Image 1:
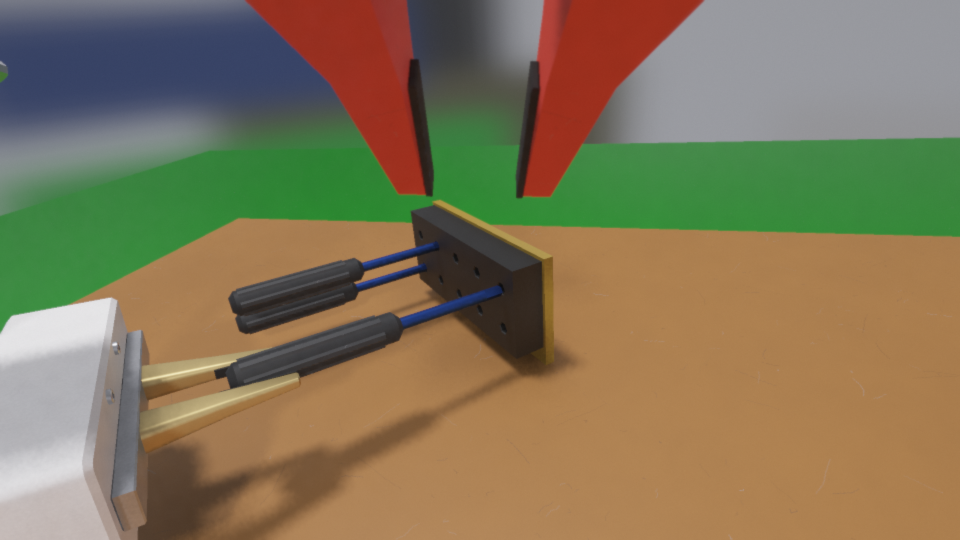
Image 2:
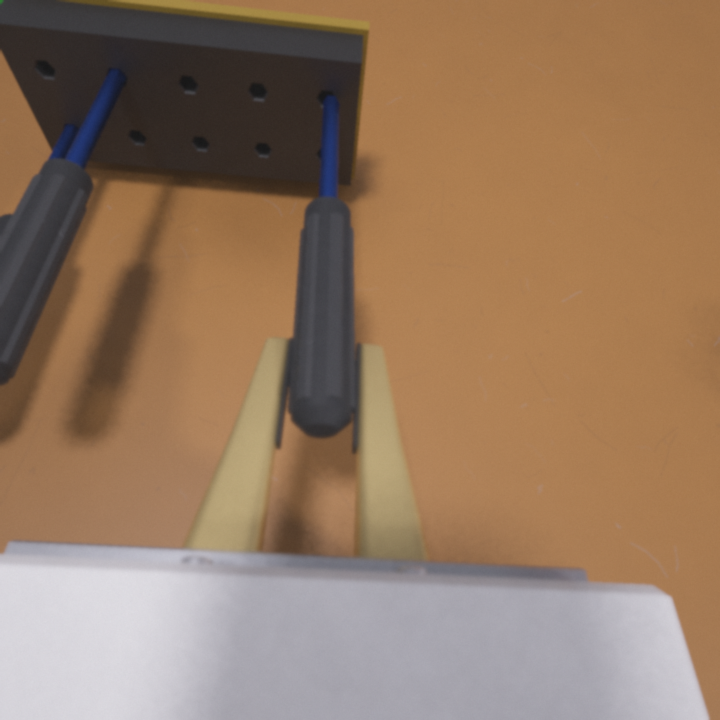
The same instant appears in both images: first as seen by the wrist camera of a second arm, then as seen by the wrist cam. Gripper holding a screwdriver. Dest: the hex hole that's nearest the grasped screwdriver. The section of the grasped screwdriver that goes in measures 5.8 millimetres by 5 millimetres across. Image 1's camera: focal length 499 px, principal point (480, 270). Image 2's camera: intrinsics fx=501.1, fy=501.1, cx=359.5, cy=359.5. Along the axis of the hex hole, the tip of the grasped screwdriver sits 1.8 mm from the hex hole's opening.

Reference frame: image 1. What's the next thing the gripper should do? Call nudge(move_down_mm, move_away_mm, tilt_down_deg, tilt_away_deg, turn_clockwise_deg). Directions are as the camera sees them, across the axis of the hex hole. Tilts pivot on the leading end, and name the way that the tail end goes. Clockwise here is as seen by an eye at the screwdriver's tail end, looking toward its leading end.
nudge(-0.8, 1.7, 1, 3, 0)

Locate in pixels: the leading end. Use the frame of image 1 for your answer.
(499, 290)

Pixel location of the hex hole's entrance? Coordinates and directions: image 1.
(500, 288)

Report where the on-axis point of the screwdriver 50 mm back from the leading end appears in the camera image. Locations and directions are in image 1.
(413, 319)

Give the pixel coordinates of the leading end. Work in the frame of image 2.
(331, 102)

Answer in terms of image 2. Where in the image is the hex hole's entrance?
(326, 99)

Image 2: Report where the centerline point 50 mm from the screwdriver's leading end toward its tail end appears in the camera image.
(328, 192)

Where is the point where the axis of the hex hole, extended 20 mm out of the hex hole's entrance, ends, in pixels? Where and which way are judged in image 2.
(322, 133)

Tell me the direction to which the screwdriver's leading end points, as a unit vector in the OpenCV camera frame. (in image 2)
[-0.01, -0.84, 0.54]

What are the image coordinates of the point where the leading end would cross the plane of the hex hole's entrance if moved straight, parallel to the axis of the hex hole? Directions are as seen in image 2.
(331, 99)

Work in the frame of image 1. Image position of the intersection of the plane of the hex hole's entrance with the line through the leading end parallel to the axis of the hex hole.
(502, 289)
